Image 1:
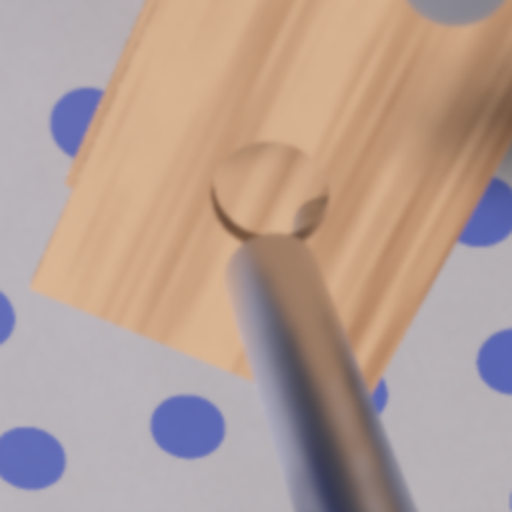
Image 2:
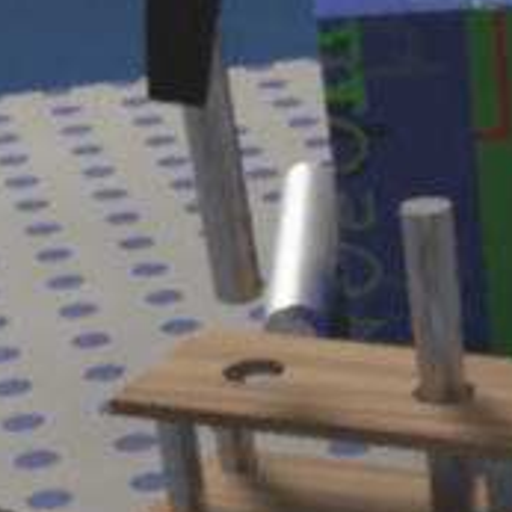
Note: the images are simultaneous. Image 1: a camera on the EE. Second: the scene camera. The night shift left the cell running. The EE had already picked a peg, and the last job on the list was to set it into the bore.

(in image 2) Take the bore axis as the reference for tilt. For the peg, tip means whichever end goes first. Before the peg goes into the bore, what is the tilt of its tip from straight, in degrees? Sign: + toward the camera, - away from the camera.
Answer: -12.0°
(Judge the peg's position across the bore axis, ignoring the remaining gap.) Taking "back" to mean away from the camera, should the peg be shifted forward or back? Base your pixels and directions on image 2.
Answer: back
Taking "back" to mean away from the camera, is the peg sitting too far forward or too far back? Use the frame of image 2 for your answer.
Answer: too far forward
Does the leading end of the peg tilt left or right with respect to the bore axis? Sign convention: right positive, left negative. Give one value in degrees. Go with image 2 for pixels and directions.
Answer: 1.2
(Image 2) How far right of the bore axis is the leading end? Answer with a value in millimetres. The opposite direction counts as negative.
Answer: -1
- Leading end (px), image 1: [271, 275]
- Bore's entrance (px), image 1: [270, 196]
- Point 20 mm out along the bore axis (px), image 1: [252, 338]
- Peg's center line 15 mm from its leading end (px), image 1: [313, 394]
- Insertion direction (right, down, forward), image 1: [0.01, -0.48, 0.88]
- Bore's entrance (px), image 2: [253, 371]
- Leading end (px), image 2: [238, 292]
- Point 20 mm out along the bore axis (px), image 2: [232, 220]
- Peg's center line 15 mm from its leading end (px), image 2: [220, 186]
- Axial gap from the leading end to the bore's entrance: 11 mm
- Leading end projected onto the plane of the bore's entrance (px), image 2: [250, 373]
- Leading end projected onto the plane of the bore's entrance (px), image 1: [280, 202]
